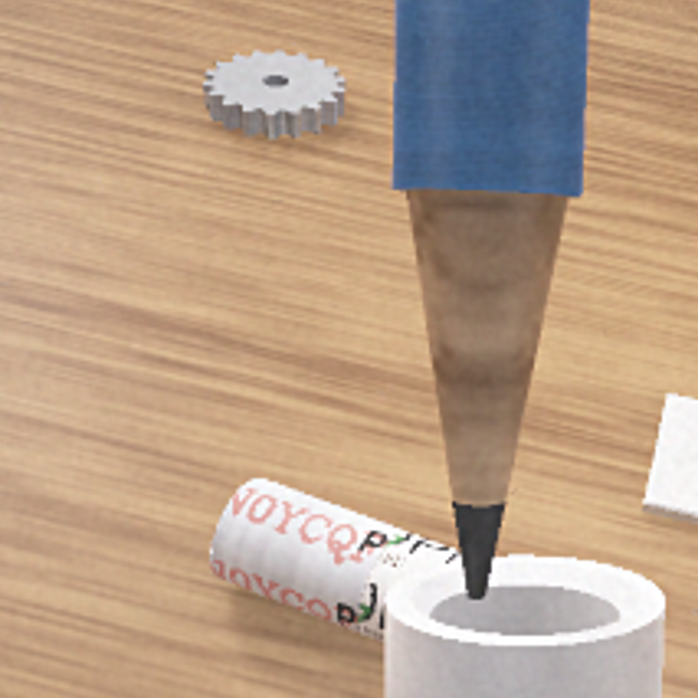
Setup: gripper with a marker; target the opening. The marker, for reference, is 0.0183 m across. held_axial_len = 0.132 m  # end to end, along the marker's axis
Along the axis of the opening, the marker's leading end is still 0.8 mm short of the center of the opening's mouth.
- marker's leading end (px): (476, 596)
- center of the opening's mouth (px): (526, 595)
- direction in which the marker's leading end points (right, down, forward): [-0.04, 0.99, 0.12]
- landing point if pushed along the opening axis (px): (476, 604)
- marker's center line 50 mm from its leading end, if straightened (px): (484, 92)
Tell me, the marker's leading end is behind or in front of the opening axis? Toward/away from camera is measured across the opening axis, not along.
in front
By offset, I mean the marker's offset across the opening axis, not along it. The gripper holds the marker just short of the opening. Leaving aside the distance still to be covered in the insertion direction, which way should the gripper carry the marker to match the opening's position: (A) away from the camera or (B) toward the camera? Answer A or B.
A
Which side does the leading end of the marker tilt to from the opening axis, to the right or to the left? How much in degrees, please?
left, 1 degree
